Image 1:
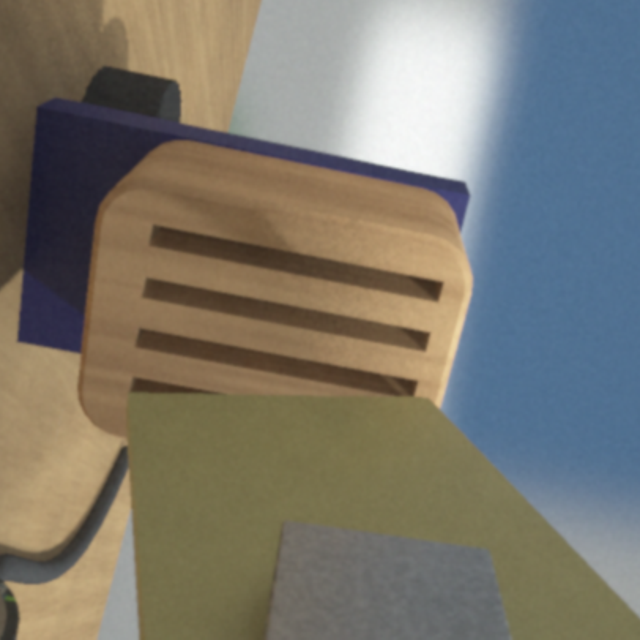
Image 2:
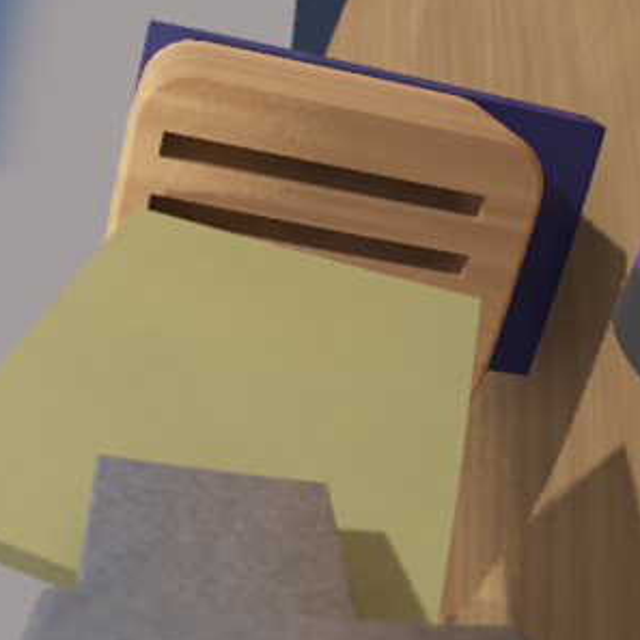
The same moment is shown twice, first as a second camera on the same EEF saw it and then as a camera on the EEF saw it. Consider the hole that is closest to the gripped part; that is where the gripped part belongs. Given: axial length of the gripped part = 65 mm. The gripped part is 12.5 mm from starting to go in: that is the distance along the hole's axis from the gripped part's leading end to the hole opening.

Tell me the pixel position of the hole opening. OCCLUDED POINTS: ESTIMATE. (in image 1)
[277, 364]

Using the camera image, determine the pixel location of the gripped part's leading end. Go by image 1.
[285, 405]

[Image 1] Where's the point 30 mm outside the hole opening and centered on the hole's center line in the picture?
[255, 464]

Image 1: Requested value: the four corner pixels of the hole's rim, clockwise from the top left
[137, 327], [418, 380], [413, 399], [134, 347]

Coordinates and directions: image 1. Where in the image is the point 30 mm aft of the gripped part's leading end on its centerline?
[331, 492]

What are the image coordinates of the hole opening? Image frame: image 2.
[311, 238]

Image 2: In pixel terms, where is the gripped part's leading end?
[302, 263]

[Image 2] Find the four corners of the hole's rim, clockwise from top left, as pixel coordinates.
[150, 193], [470, 255], [462, 279], [145, 218]

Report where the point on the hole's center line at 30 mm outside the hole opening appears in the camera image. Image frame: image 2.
[337, 318]

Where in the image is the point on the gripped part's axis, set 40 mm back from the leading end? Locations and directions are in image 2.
[223, 436]

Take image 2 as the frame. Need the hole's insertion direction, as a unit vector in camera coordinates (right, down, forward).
[0.00, -0.21, 0.98]

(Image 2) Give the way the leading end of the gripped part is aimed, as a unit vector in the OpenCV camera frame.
[0.30, -0.33, 0.89]

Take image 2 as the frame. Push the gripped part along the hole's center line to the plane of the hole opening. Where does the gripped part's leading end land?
[294, 234]

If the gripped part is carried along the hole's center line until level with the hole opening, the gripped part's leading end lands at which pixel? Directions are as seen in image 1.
[292, 367]

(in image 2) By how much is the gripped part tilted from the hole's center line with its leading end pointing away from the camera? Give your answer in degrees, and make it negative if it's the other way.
-2

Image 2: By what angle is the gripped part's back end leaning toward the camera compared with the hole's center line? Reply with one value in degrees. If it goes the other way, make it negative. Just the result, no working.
-2

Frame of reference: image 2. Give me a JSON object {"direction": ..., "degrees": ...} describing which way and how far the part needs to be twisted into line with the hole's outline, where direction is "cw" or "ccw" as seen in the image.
{"direction": "cw", "degrees": 3}

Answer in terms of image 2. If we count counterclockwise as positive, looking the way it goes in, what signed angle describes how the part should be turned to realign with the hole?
-3°

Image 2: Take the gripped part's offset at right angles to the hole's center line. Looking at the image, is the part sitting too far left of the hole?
Yes

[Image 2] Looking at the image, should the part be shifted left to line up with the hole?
No

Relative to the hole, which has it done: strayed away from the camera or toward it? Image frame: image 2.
toward

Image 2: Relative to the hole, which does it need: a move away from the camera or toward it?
away

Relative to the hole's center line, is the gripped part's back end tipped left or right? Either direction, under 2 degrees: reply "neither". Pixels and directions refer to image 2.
left

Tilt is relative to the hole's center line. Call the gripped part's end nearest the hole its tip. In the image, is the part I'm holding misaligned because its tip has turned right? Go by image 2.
Yes

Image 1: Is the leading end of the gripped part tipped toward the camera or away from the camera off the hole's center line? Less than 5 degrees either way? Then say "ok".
away

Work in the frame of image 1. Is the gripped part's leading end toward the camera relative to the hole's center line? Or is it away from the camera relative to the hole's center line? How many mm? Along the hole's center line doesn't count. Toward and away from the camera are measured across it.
away, 0.2 mm
